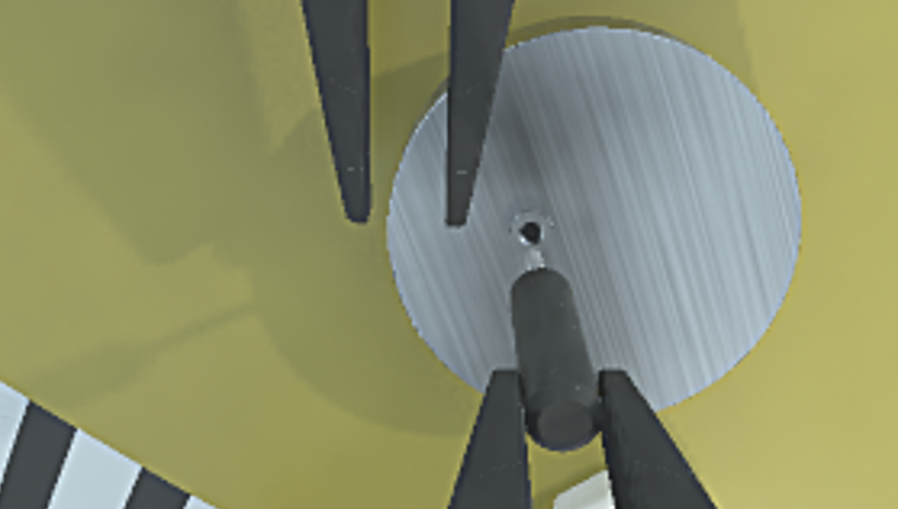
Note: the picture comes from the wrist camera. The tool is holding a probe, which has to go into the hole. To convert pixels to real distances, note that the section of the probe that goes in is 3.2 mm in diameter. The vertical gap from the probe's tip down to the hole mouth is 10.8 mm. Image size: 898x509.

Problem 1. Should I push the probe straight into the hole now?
Yes. It's lined up and straight, so push it straight in.
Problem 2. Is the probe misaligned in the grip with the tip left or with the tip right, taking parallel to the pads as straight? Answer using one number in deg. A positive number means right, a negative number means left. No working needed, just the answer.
-1
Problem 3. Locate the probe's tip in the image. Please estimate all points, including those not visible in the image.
(531, 249)
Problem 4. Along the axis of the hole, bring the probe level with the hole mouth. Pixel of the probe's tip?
(529, 233)
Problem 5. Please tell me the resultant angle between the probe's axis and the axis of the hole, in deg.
1°
